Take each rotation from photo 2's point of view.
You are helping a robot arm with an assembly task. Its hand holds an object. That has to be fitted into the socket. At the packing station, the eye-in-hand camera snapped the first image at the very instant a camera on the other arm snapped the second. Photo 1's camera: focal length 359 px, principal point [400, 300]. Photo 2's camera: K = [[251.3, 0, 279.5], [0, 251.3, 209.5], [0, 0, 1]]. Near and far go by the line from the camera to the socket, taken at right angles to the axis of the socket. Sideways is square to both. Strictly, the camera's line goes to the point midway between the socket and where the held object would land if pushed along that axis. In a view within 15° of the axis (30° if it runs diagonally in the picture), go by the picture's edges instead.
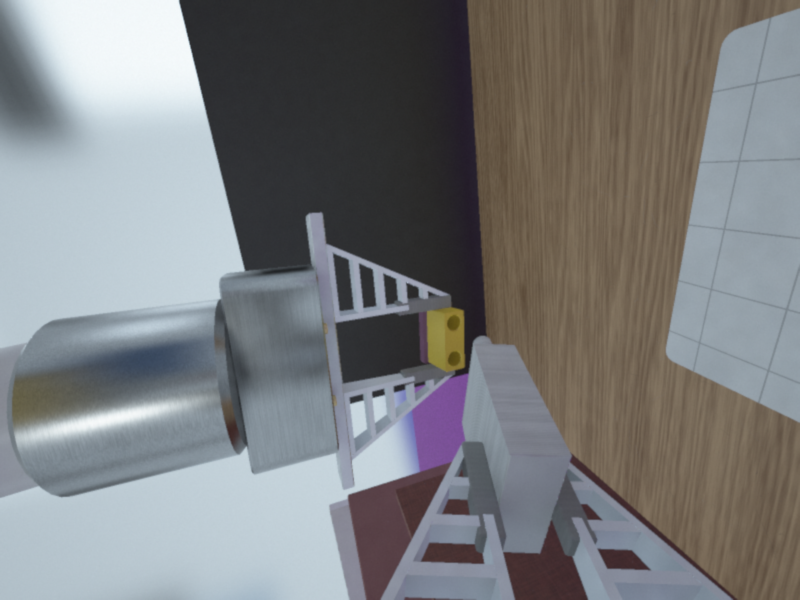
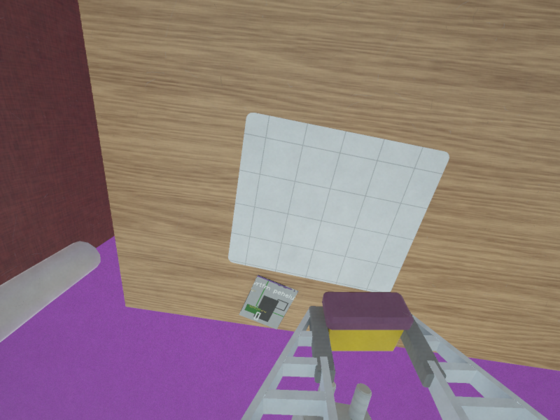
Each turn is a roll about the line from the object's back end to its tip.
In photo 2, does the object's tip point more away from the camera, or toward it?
Toward

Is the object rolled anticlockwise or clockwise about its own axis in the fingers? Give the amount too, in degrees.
0 degrees
